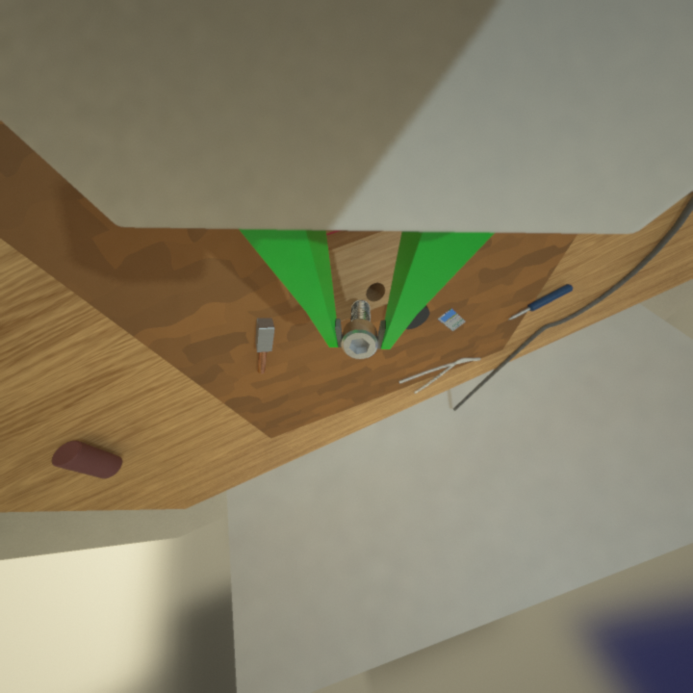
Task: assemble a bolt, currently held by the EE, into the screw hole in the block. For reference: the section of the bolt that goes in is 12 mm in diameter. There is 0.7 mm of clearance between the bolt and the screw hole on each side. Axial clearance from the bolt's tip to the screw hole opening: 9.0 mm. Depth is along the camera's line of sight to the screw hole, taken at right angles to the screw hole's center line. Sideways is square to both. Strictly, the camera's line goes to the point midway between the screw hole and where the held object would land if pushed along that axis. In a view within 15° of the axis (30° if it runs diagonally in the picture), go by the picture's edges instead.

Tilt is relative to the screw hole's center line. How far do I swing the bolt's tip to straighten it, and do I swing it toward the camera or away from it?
12°, toward the camera
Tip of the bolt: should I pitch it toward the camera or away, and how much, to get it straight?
Toward, 12°
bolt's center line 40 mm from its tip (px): [359, 345]
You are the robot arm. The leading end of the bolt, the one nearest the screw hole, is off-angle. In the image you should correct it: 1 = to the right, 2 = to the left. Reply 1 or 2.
2
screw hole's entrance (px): [375, 292]
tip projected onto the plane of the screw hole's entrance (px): [356, 301]
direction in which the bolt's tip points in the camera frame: [0.06, -0.59, 0.80]
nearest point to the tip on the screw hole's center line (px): [380, 298]
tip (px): [360, 307]
